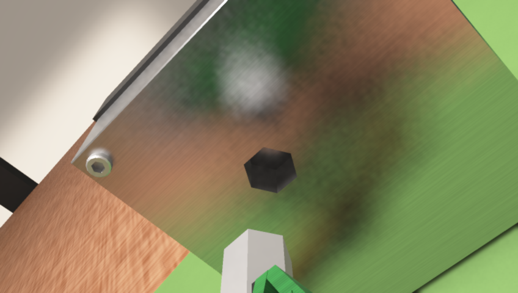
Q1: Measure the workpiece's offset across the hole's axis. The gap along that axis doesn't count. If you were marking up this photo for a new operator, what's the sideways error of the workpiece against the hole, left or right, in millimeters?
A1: Left, 3.3 mm
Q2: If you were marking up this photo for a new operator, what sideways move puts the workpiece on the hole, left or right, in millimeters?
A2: Right, 3.3 mm
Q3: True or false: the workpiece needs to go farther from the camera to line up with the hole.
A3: True
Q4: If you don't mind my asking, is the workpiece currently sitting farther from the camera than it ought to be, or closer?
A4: closer
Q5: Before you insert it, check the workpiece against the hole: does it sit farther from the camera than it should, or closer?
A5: Closer
